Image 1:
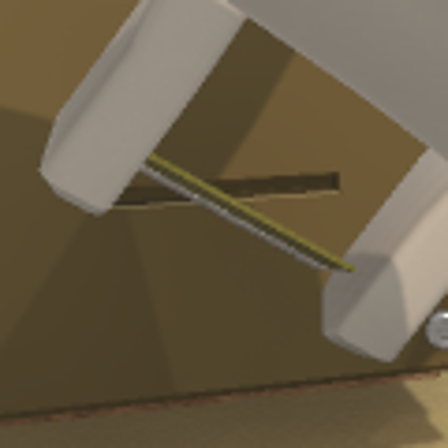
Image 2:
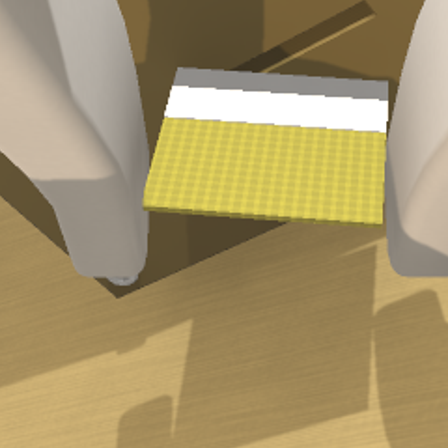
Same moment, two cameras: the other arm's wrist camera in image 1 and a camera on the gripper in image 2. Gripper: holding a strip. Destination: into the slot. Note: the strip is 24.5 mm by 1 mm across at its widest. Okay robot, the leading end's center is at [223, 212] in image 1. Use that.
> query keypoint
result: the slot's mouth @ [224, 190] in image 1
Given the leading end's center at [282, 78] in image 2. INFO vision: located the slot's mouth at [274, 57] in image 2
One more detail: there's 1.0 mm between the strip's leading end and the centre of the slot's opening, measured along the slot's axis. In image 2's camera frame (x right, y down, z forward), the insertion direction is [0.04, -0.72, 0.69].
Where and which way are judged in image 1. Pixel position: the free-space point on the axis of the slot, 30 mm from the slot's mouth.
[255, 225]

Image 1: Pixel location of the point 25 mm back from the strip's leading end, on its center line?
[250, 211]

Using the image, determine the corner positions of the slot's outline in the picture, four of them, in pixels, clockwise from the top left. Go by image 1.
[104, 190], [337, 174], [338, 191], [105, 207]

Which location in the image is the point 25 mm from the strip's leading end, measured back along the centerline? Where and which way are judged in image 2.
[260, 212]

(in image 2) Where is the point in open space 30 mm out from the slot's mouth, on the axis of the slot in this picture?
[264, 248]

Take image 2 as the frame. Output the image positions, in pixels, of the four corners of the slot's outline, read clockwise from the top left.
[180, 98], [364, 2], [373, 14], [191, 108]

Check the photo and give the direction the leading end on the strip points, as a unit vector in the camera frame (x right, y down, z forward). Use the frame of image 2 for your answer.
[0.11, -0.63, 0.77]

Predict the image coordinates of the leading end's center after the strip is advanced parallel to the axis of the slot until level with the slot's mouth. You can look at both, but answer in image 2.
[282, 72]

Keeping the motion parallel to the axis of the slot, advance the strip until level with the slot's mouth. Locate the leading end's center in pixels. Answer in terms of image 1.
[222, 211]

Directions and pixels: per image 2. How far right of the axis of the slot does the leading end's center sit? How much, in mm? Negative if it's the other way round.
1.1

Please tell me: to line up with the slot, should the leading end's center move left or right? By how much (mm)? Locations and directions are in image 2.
Left, 1.1 mm

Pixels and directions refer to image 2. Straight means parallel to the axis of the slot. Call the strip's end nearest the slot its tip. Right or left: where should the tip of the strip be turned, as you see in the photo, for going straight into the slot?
left

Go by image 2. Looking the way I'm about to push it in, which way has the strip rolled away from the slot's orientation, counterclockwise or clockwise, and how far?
Clockwise, 35°.

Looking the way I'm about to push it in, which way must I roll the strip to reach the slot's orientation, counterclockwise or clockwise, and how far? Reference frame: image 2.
Counterclockwise, 35°.

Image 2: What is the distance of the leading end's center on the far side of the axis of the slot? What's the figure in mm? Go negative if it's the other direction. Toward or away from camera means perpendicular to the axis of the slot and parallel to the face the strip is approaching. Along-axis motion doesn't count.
2.1

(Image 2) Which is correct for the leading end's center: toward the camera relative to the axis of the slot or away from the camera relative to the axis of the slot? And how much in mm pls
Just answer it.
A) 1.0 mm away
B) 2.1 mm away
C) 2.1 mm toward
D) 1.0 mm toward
B

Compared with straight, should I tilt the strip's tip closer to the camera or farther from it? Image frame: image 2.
Closer to the camera.

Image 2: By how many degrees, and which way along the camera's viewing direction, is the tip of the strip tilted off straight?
7° away from the camera

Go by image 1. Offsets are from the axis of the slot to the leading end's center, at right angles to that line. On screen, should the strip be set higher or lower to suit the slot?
higher

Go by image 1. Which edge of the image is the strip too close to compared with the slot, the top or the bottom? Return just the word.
bottom
